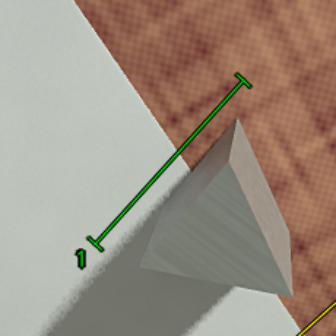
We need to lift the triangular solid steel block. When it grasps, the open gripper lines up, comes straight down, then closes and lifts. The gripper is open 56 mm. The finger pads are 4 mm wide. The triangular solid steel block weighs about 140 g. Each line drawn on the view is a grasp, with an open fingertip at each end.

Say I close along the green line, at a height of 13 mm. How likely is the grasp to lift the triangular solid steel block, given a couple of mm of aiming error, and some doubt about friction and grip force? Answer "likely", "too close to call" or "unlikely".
unlikely
